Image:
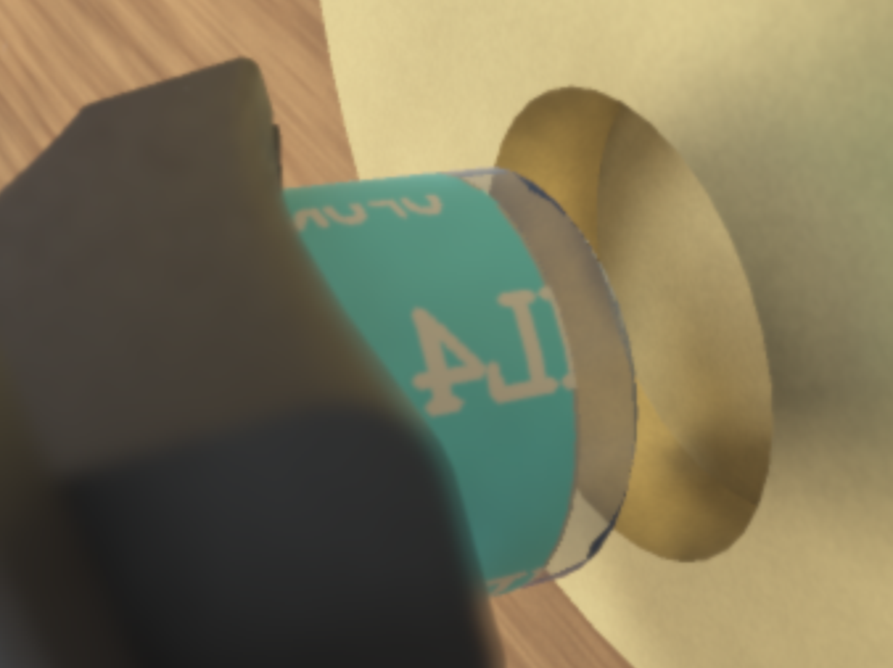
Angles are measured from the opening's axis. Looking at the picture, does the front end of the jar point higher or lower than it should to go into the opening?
lower
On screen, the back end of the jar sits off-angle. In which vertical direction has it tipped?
Up
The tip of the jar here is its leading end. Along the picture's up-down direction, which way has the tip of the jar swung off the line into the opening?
Downward
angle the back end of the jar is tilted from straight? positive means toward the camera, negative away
+9°
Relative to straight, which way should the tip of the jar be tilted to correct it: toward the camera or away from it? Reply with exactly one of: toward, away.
toward
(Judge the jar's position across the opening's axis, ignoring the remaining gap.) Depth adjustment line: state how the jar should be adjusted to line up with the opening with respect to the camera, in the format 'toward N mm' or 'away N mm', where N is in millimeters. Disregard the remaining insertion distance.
away 1.1 mm
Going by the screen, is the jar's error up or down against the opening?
The error is down on the screen.
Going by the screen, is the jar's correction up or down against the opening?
The correction is up on the screen.
